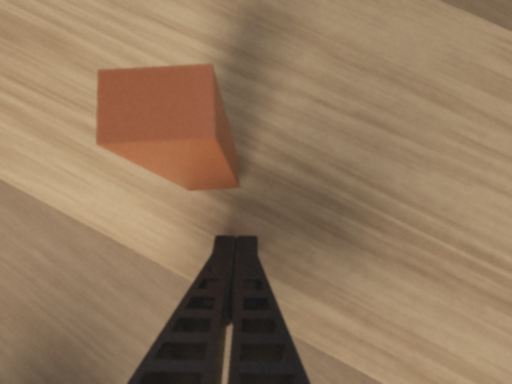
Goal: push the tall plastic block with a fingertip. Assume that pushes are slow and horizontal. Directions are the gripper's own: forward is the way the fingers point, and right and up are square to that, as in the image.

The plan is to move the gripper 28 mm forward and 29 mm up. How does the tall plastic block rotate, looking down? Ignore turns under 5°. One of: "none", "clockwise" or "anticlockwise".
anticlockwise

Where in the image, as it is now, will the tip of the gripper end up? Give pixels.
(238, 166)

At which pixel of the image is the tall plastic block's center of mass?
(196, 152)
